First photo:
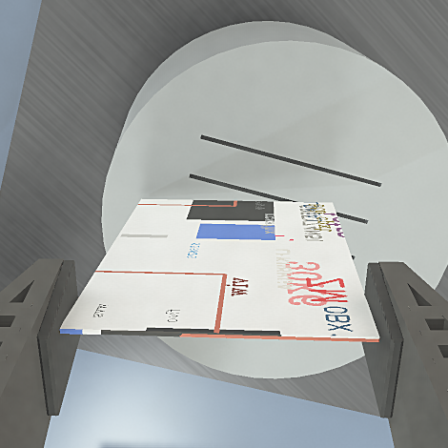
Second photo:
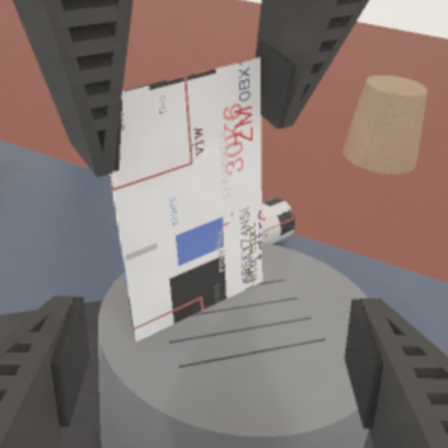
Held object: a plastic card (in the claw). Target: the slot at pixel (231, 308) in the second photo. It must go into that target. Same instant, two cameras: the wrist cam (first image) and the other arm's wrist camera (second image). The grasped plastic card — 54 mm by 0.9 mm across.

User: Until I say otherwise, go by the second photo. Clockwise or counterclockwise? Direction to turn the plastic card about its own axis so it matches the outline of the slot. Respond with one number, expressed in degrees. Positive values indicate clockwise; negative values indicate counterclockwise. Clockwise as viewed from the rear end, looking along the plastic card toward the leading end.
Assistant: +15.9
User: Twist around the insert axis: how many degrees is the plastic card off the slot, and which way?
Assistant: 15.9°, counterclockwise
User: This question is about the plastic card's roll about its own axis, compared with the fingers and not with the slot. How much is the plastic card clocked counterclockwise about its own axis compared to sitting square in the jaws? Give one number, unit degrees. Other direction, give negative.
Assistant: +0.2
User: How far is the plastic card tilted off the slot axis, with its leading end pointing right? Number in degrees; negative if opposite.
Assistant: +7.3
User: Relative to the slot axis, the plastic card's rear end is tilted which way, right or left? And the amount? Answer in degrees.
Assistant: 7.3° left
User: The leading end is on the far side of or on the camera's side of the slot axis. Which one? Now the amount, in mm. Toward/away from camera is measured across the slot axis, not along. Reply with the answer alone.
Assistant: 7.5 mm to the camera's side
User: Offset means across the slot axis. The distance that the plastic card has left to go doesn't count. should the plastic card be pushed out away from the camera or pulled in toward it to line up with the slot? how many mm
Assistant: pushed out away from the camera, 7.5 mm
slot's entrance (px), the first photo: [280, 199]
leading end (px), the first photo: [236, 202]
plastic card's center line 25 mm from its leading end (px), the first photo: [232, 228]
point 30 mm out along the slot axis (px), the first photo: [294, 238]
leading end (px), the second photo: [202, 309]
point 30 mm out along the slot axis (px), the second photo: [239, 241]
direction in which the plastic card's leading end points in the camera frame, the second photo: [0.04, 0.86, 0.51]
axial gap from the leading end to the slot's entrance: 4.2 mm
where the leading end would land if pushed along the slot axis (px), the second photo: [201, 318]
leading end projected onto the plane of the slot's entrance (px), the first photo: [235, 197]
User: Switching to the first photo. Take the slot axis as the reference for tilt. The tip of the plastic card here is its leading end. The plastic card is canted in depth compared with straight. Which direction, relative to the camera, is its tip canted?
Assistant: Away from the camera
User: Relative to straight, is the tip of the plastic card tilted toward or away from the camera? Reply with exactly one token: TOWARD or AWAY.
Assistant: AWAY
